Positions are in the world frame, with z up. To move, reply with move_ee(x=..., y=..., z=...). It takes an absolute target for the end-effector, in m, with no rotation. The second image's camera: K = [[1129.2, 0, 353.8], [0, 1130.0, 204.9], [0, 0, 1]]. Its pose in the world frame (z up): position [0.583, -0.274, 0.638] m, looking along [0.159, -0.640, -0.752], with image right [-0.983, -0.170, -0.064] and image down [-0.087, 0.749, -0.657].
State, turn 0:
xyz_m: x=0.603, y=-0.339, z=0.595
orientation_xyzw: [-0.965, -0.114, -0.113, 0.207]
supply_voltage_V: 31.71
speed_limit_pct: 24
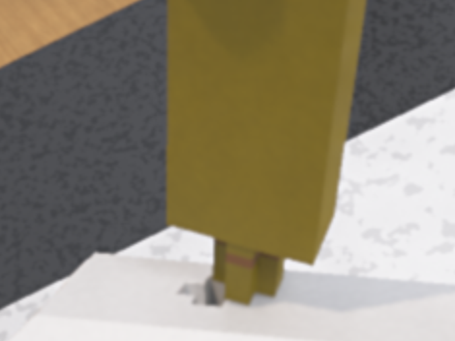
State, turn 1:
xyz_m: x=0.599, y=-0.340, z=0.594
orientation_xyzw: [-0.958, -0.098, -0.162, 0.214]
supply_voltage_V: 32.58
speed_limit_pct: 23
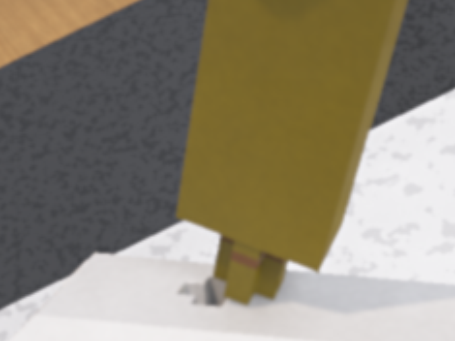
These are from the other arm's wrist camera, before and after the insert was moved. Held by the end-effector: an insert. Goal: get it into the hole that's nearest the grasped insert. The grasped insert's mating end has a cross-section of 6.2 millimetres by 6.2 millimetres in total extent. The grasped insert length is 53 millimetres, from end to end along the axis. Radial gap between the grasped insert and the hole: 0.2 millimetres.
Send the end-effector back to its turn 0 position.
move_ee(x=0.603, y=-0.339, z=0.595)
